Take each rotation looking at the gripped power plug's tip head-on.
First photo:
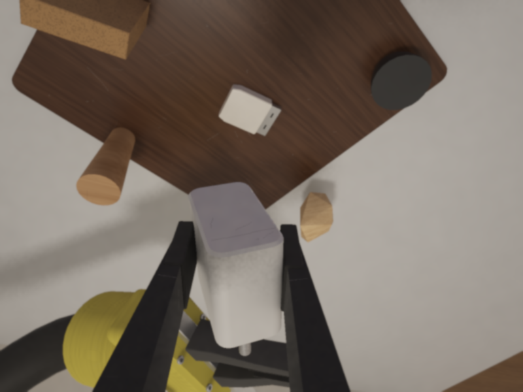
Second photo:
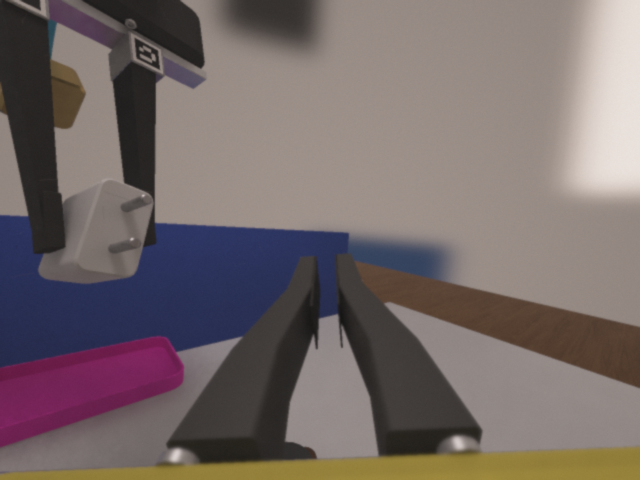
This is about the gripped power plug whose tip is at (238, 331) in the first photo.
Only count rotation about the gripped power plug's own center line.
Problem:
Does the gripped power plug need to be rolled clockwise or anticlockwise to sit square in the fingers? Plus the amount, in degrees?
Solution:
anticlockwise, 17.9 deg
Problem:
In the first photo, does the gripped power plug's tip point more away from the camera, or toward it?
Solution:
away
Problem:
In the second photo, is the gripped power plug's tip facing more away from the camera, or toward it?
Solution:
toward
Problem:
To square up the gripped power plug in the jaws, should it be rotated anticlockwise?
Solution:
yes
